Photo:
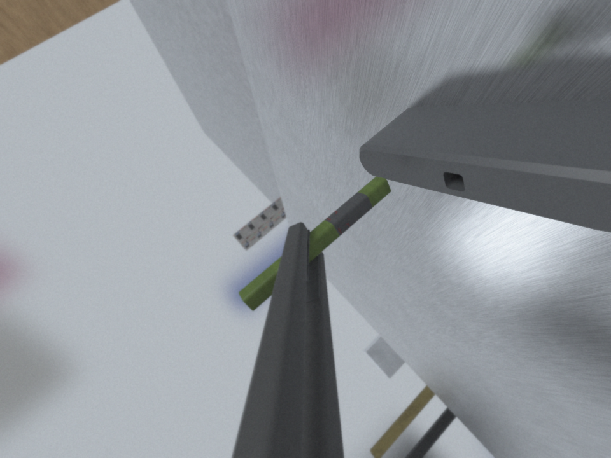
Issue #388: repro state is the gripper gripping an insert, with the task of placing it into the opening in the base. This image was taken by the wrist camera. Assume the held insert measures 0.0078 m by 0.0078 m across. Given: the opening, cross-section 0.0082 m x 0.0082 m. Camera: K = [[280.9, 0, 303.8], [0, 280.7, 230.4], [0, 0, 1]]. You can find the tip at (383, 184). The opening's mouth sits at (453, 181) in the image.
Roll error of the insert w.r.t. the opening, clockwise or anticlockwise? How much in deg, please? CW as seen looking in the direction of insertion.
3° anticlockwise
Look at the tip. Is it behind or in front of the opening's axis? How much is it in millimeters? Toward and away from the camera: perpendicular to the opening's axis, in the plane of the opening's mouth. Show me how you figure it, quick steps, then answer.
Tip at (383, 184), opening at (453, 181)
Gap along the axis ≈ 10.3 mm
Pushed straight in, it lands at (398, 170)
Its miss has a component of 30.2 px away from the viewer
Scale that way ≈ 1.51 px/mm
Offset = 30.2 / 1.51 = 20.0 mm
So: 20.0 mm behind
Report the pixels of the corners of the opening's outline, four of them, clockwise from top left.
(442, 171), (462, 174), (465, 192), (445, 188)
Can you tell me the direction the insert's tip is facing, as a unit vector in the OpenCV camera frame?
[0.75, -0.63, 0.19]
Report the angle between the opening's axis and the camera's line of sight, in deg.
52
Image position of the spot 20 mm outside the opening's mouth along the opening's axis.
(419, 214)
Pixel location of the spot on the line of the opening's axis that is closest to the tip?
(436, 198)
